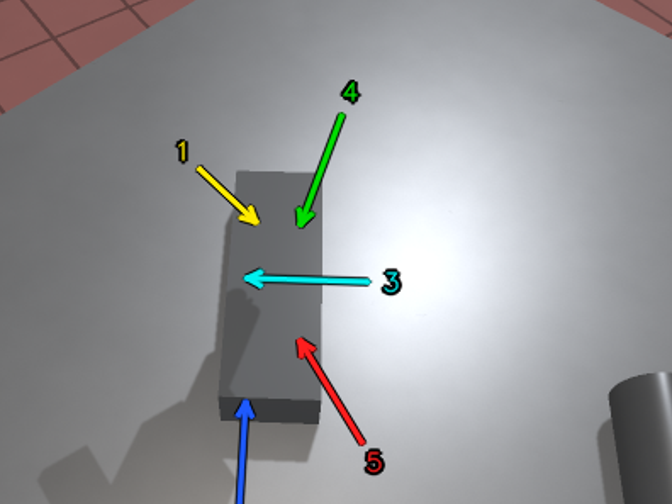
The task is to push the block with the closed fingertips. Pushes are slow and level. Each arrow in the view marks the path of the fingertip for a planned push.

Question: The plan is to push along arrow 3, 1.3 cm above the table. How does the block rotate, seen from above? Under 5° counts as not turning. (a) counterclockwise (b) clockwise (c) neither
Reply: a
